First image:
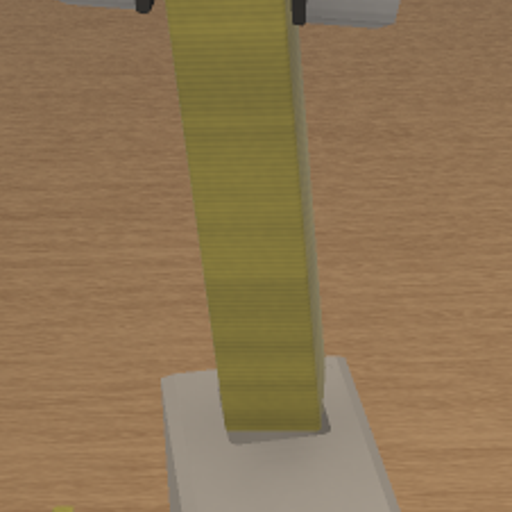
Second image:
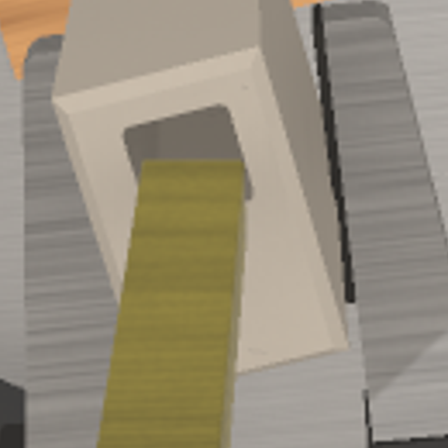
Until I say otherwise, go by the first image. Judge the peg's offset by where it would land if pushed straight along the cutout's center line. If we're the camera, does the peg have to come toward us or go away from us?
away from us

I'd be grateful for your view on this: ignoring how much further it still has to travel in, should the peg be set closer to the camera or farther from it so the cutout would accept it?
farther

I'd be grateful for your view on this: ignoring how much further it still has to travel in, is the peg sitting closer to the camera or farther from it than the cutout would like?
closer

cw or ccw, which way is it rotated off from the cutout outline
cw

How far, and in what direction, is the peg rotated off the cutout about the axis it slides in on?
14.5 degrees clockwise

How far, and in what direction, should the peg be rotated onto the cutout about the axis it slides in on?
14.5 degrees counterclockwise

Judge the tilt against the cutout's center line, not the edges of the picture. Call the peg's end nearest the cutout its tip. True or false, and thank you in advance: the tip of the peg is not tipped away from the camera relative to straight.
False

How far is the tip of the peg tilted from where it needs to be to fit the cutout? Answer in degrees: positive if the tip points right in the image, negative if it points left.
+3.7°
